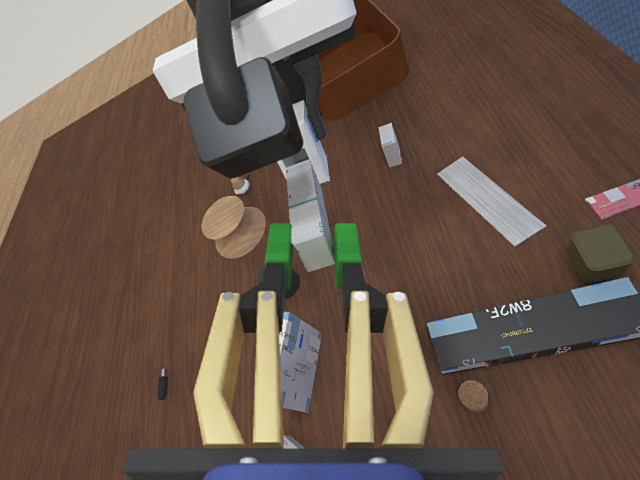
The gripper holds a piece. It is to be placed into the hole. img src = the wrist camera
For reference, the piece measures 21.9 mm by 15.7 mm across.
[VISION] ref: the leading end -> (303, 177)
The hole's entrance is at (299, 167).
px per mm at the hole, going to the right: 1.5
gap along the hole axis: 15 mm
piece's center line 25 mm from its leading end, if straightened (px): (304, 199)
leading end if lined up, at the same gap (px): (299, 179)
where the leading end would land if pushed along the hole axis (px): (303, 165)
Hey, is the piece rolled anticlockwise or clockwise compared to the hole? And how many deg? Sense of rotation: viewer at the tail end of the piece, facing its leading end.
2° clockwise
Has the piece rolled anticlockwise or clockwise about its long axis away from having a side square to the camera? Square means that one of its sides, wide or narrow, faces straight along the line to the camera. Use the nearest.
anticlockwise
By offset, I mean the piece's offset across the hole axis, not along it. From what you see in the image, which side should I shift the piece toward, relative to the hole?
The left
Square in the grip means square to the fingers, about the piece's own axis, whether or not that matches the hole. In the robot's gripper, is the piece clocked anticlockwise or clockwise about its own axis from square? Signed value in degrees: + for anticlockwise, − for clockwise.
19
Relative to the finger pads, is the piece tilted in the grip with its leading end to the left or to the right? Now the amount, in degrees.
6° left
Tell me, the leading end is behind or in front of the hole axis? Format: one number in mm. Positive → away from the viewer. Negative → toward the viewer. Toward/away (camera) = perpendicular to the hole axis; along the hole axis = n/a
-1
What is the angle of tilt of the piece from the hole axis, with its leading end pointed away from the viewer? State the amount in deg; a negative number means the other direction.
-1
